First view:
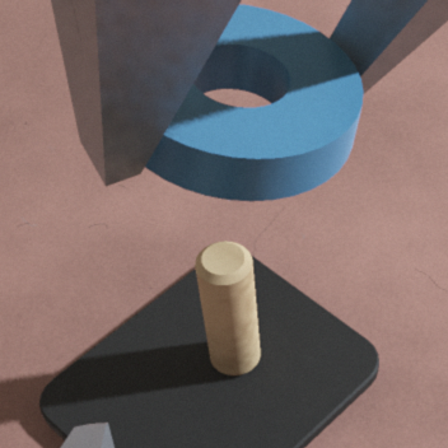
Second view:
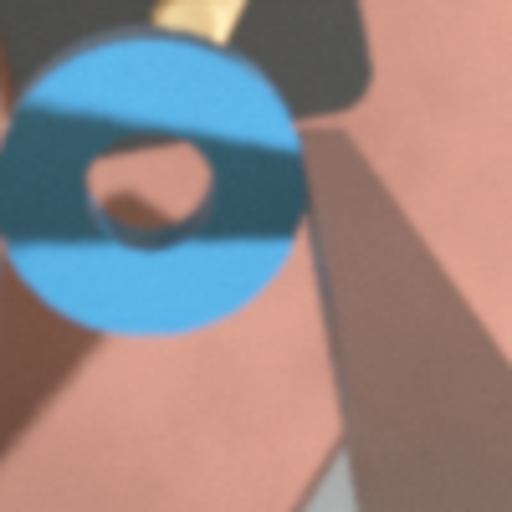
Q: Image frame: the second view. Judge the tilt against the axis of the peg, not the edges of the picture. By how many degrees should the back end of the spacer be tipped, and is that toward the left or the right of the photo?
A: 10°, toward the left.
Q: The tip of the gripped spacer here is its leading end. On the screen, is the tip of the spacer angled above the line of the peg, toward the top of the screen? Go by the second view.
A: Yes
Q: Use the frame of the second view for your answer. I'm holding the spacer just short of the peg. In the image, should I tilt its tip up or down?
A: Down
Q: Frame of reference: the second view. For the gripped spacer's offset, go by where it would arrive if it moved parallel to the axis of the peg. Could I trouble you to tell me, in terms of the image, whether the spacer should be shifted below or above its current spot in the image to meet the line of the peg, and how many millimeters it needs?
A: Above, 9 mm
